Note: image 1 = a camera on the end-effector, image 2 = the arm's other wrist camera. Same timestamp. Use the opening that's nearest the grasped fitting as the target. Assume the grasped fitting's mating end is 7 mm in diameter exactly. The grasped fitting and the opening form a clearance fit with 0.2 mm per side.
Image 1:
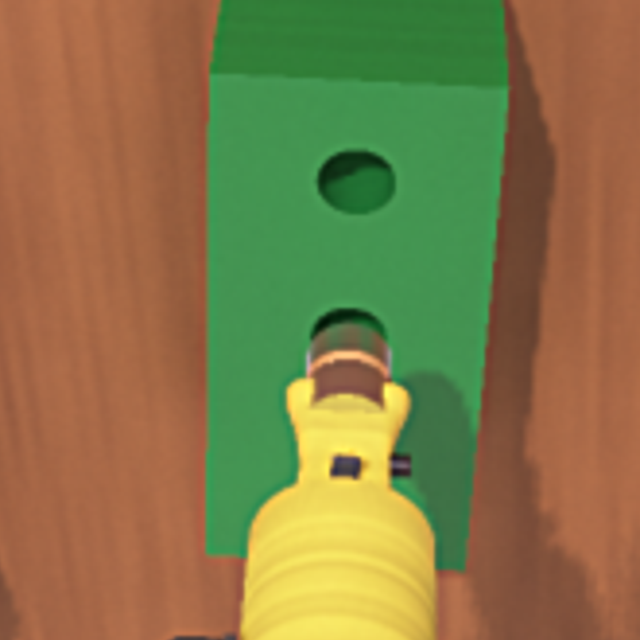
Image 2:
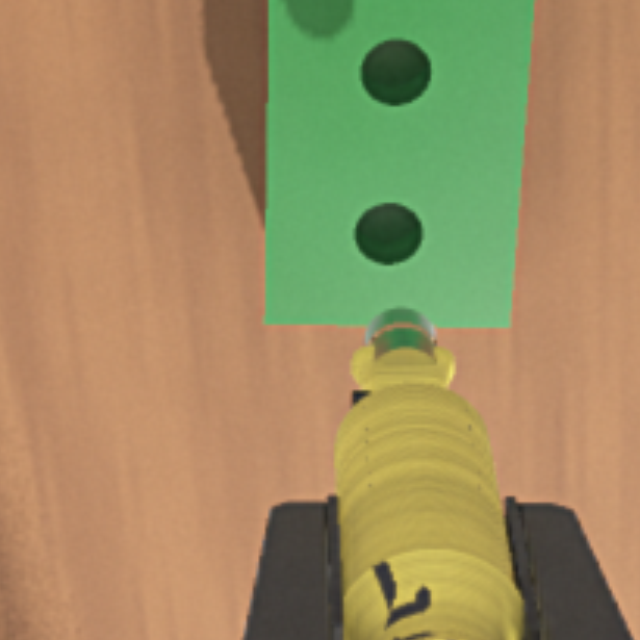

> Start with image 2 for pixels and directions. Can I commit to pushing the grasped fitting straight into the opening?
Yes. It's lined up and straight, so guide it straight in.

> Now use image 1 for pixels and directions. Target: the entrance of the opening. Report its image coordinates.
[356, 182]

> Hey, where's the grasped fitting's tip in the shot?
[349, 352]

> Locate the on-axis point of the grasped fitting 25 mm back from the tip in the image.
[340, 586]

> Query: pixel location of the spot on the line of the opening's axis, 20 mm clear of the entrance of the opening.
[350, 325]

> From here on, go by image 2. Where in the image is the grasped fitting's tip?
[399, 336]

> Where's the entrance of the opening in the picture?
[388, 234]

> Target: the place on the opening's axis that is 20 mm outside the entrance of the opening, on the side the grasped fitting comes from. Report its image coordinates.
[398, 320]

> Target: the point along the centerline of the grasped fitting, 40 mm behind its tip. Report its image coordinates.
[425, 572]

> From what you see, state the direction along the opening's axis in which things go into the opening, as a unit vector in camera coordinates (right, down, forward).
[0.00, -0.44, 0.90]

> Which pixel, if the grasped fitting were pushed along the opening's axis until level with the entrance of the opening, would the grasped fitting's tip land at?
[388, 234]

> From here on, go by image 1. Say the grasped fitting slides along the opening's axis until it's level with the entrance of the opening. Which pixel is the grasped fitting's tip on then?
[356, 182]
